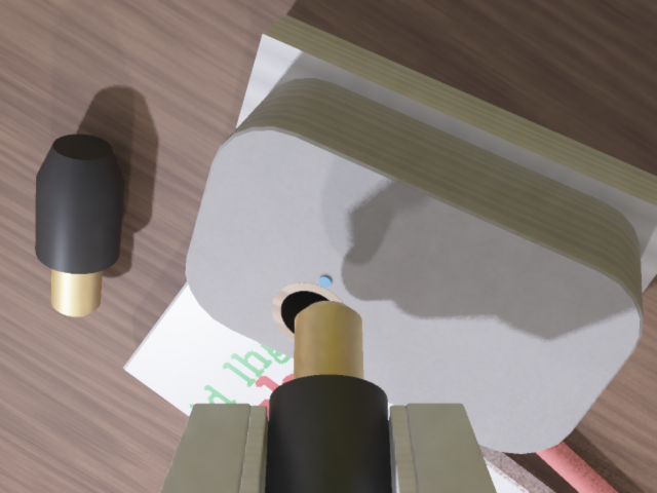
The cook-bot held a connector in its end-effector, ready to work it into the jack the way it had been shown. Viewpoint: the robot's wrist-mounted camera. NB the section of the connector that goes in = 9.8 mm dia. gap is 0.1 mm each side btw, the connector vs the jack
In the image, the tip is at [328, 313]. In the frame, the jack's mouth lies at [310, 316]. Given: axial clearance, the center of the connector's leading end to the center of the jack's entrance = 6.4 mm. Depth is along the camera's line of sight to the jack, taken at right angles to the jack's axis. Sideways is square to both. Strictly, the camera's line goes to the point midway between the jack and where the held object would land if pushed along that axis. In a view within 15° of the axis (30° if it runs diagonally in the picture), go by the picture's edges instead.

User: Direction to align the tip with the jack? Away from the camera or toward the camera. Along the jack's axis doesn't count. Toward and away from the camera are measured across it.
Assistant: Away
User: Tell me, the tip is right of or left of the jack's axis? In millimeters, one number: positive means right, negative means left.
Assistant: 2.2
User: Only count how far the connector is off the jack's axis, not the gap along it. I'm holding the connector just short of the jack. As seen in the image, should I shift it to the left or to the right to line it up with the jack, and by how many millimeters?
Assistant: To the left, 2.2 mm
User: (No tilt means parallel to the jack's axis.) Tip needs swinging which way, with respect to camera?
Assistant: Away from the camera.
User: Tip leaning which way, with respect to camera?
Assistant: Toward the camera.
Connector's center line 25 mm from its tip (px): [328, 480]
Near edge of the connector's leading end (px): [336, 301]
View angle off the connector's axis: 59 deg
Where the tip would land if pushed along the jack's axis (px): [340, 288]
